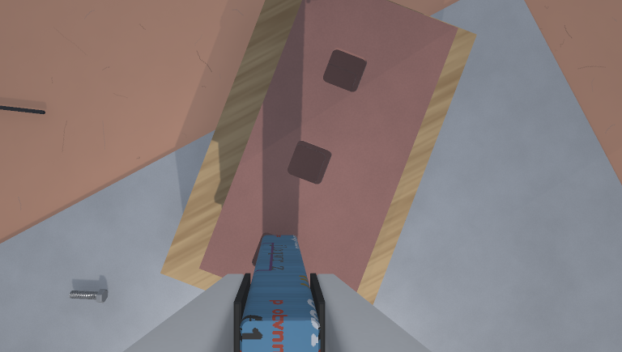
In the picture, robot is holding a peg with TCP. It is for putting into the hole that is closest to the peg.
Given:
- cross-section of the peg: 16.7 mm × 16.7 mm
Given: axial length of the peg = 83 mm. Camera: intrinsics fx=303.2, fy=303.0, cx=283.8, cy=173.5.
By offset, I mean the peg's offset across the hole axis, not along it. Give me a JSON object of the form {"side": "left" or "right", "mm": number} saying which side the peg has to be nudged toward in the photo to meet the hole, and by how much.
{"side": "left", "mm": 3}
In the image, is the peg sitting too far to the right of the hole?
Yes
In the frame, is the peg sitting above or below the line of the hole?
Above
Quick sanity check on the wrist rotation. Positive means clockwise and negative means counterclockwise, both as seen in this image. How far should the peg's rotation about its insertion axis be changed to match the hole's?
21°
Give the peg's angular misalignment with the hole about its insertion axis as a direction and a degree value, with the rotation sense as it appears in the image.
anticlockwise 21 deg
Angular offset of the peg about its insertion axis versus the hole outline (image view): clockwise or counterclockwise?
counterclockwise
